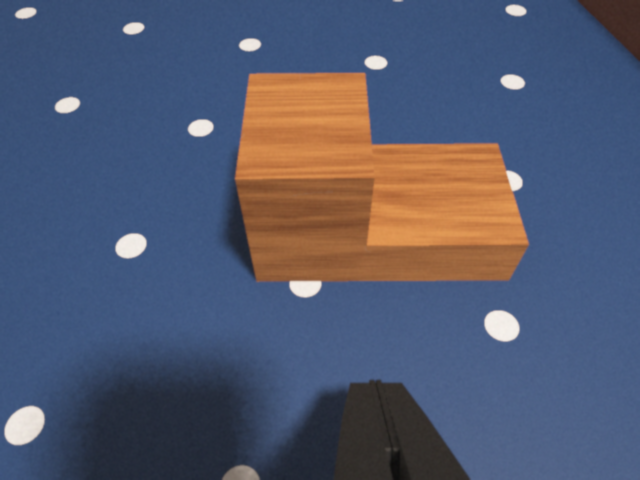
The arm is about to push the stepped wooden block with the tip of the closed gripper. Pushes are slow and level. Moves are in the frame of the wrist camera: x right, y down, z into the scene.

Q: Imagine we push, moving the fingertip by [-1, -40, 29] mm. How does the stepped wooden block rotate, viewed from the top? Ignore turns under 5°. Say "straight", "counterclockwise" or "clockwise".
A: straight

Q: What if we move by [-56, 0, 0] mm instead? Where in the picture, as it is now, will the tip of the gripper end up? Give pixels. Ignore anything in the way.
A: [92, 412]

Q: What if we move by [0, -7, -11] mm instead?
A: [380, 397]
